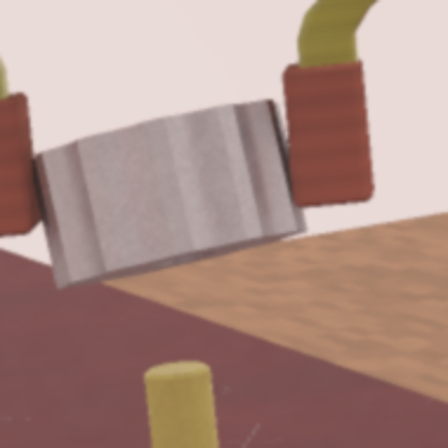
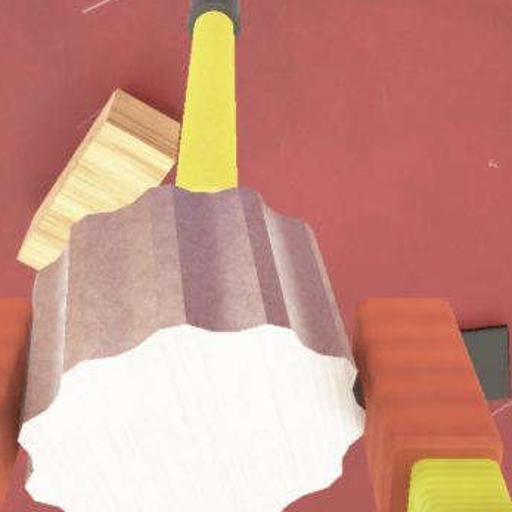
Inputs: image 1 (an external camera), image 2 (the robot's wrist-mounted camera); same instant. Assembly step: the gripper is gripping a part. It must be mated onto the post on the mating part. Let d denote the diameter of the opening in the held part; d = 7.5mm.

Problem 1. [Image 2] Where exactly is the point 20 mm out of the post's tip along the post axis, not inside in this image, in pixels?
(198, 348)
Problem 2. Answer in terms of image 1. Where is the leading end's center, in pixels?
(182, 259)
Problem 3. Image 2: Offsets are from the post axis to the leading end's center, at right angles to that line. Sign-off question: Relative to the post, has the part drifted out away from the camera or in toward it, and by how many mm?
Out away from the camera, 1.0 mm
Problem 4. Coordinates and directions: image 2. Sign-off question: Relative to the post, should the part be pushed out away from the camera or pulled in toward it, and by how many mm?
In toward the camera, 1.0 mm
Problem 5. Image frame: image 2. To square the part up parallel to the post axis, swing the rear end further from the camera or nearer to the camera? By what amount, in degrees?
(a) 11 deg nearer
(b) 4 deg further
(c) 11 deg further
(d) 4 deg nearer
a
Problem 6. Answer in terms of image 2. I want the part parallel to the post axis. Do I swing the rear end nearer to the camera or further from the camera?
nearer
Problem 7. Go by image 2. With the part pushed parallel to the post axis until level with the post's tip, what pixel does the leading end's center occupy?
(188, 222)
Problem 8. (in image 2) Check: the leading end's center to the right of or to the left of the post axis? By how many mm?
1.7 mm left
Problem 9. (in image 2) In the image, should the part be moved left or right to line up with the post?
Right
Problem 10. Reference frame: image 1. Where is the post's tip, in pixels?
(176, 368)
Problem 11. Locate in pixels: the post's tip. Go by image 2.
(204, 216)
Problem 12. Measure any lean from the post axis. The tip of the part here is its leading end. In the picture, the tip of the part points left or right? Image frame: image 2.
left
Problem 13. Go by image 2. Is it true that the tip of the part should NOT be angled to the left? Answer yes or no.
yes
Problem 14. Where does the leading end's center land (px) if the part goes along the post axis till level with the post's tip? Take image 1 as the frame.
(193, 365)
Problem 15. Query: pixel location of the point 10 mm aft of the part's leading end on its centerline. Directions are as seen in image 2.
(193, 390)
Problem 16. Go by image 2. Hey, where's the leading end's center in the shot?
(182, 294)
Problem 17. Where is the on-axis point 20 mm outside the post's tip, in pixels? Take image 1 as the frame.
(157, 190)
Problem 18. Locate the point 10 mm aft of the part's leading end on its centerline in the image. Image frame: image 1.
(162, 171)
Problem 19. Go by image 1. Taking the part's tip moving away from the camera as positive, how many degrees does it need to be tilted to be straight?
12°
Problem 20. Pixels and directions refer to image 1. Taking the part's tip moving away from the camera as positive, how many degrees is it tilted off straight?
-12°
